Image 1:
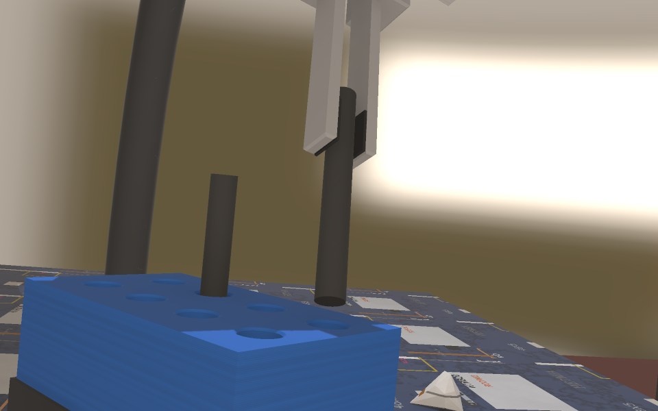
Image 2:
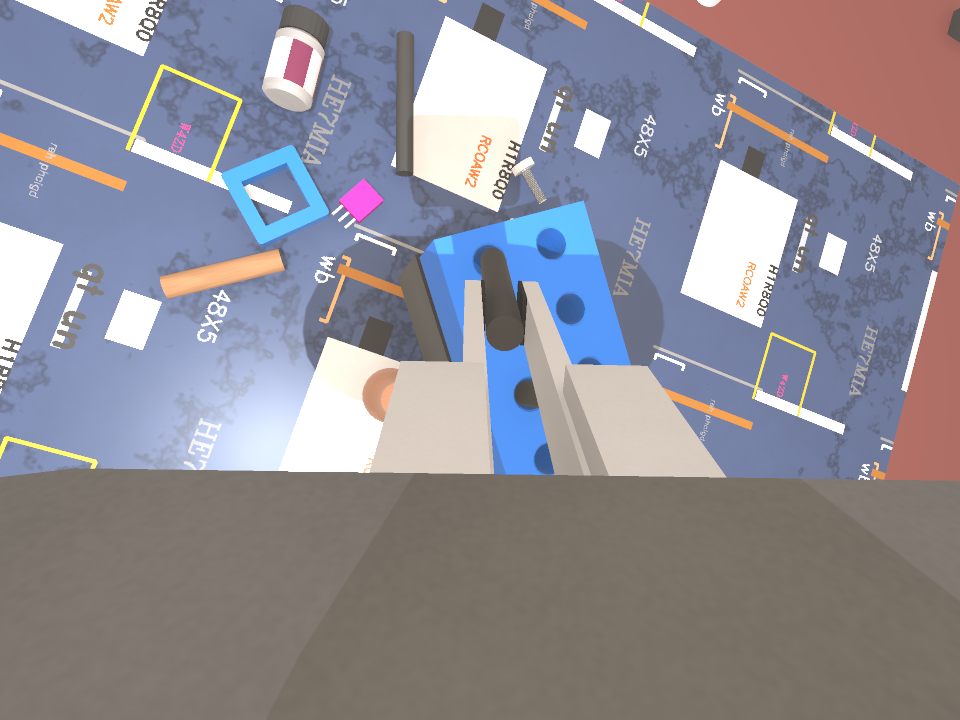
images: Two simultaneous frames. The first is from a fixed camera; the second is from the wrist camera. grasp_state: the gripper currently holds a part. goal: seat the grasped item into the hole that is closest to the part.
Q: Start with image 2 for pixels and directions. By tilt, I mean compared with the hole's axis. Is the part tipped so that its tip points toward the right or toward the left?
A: Its tip points toward the right.
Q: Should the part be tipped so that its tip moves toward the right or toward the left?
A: Its tip should move toward the left.
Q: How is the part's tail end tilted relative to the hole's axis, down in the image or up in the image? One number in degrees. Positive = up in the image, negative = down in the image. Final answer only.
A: -24
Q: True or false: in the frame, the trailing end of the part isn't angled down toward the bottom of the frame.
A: False
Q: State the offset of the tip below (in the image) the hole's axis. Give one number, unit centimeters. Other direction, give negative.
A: 0.13
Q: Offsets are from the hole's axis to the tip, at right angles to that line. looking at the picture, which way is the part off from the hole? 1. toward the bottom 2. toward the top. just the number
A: 1
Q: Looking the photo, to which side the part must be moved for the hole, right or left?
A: Right
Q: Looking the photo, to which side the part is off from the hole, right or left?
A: Left
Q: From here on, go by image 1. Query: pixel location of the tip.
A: (329, 301)
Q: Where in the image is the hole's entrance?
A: (328, 324)
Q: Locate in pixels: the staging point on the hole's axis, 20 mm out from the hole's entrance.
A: (333, 262)
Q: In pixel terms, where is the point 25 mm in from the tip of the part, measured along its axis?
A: (334, 231)
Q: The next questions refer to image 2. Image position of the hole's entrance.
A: (489, 260)
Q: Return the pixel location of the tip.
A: (493, 260)
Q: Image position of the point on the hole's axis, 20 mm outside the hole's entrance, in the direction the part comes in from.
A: (504, 251)
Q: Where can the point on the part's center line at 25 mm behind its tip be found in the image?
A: (495, 276)
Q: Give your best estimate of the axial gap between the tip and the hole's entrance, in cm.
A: 0.71
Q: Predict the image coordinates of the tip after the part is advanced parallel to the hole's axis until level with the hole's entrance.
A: (488, 263)
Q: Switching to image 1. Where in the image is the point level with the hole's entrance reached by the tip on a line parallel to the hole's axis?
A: (327, 323)
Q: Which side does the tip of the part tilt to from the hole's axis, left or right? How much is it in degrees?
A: 2° right
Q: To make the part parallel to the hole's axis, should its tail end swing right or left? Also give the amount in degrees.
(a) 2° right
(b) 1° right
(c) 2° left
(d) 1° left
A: a
